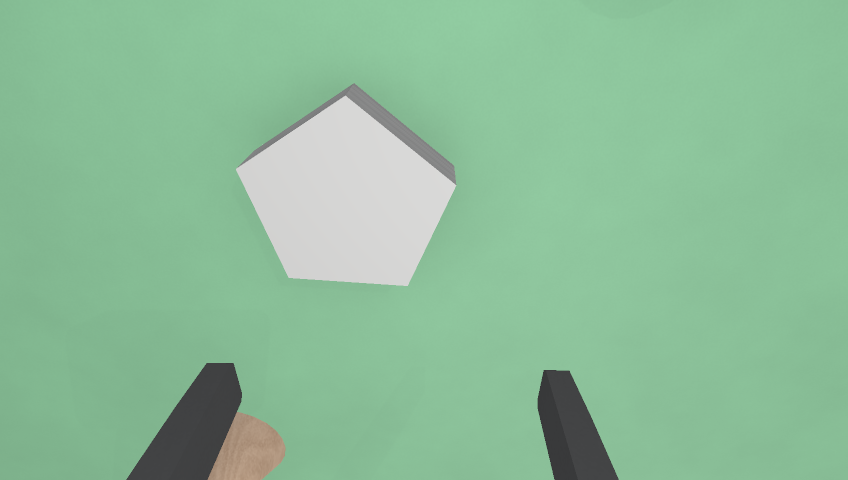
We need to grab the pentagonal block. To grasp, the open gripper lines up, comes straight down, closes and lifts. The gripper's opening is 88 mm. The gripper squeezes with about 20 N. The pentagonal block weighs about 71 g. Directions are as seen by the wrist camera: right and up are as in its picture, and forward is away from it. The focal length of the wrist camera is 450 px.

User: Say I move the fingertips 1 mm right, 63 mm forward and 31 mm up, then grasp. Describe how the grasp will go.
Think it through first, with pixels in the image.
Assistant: Open fingertips: [300, 262] and [504, 266]
Their height above the table: 8 mm
Way in: a finger hits the pentagonal block at [293, 277].
Answer: A finger hits the pentagonal block on the way in.

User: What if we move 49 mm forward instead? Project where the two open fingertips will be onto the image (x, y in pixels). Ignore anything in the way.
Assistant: [288, 341] and [508, 346]

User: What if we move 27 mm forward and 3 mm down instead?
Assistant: [269, 363] and [520, 369]

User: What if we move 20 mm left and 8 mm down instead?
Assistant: [170, 406] and [472, 413]

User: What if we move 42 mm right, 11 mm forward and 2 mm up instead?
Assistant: [385, 363] and [665, 369]
